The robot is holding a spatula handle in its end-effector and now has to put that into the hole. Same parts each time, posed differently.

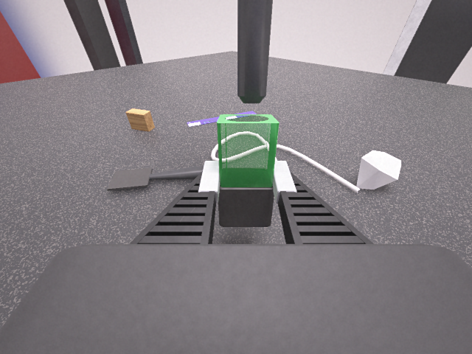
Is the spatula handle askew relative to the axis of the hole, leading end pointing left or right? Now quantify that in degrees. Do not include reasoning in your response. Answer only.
0 degrees
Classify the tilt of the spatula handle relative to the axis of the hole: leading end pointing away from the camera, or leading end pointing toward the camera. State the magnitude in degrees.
1 degree away
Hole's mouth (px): [246, 118]
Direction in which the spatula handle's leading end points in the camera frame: [0.00, 0.88, 0.48]

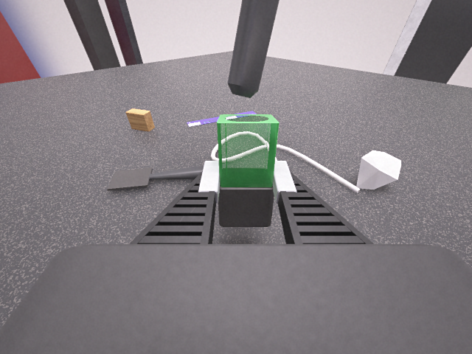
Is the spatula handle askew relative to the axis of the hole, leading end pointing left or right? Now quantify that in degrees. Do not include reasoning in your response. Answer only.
12 degrees left
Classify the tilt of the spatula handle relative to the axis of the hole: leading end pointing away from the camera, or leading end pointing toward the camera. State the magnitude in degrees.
6 degrees toward
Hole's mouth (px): [246, 118]
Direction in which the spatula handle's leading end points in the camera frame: [-0.21, 0.91, 0.36]

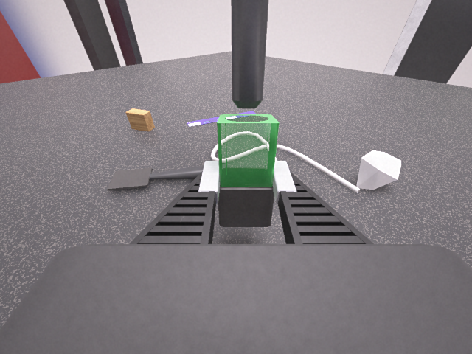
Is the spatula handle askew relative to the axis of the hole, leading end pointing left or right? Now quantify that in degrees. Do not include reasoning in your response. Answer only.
0 degrees
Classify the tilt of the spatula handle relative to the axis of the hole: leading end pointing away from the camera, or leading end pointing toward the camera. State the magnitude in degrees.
0 degrees
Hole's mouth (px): [246, 118]
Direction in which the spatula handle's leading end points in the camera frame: [0.00, 0.89, 0.46]

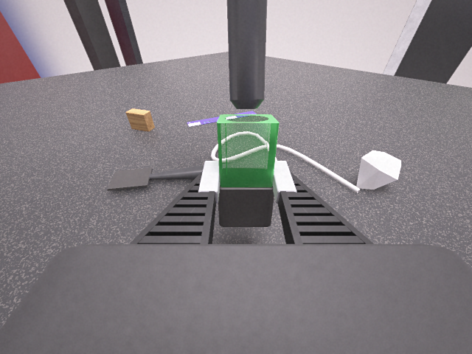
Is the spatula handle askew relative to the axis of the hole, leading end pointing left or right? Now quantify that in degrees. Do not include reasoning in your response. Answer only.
2 degrees right
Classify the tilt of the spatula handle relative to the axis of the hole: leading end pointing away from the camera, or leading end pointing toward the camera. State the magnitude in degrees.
7 degrees toward
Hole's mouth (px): [246, 118]
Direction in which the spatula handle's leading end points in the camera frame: [0.02, 0.94, 0.35]

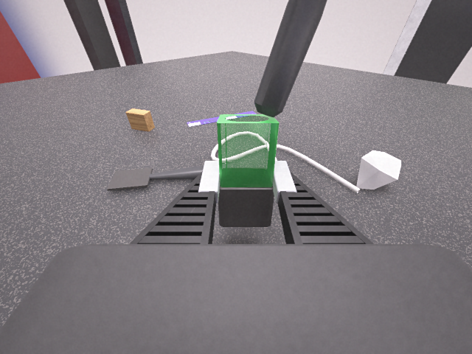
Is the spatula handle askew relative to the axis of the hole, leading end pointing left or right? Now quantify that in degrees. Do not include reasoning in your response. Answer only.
18 degrees left
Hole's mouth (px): [246, 118]
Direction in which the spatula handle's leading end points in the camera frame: [-0.30, 0.84, 0.45]

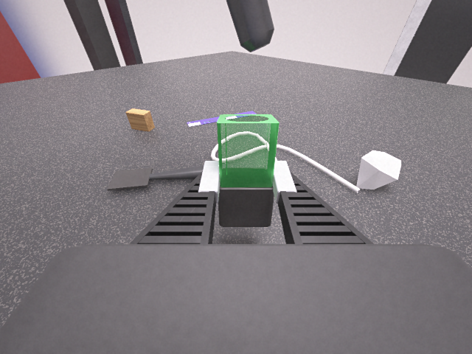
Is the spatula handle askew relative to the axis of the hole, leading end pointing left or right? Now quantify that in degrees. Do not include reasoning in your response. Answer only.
22 degrees right
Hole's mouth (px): [246, 118]
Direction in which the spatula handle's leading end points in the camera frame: [0.37, 0.83, 0.42]

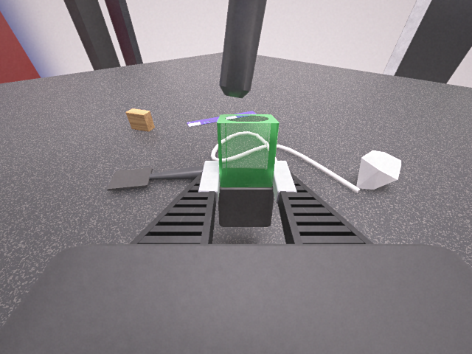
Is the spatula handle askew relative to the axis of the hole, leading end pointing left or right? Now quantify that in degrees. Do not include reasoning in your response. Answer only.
9 degrees left
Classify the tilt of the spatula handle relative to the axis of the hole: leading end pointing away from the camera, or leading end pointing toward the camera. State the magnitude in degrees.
0 degrees
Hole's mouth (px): [246, 118]
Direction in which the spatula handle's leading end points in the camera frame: [-0.16, 0.88, 0.45]

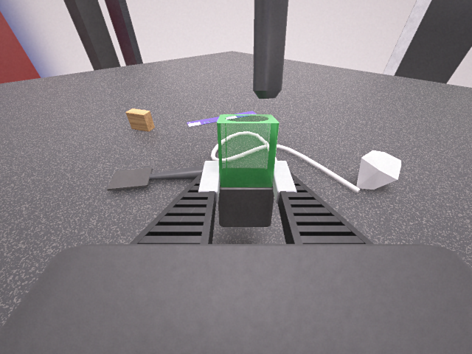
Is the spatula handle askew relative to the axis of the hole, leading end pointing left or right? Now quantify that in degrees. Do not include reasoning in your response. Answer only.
2 degrees right
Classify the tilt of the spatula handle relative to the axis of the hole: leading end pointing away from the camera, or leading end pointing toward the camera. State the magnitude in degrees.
1 degree toward
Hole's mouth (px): [246, 118]
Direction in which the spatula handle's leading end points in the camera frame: [0.03, 0.90, 0.45]
